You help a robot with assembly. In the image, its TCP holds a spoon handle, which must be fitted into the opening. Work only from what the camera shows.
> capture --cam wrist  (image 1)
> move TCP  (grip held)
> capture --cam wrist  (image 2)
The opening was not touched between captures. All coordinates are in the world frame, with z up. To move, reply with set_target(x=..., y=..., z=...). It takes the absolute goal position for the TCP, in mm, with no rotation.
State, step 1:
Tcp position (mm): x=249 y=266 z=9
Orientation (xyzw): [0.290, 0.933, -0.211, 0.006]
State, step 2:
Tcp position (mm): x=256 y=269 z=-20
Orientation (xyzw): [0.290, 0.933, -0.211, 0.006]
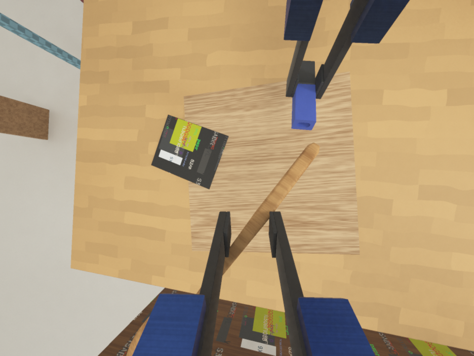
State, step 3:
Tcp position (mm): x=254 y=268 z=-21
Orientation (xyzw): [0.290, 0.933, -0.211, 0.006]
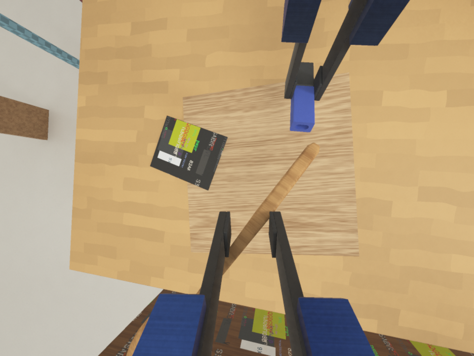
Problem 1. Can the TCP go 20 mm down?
set_target(x=254, y=268, z=-41)
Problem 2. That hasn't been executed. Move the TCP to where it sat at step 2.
set_target(x=256, y=269, z=-20)
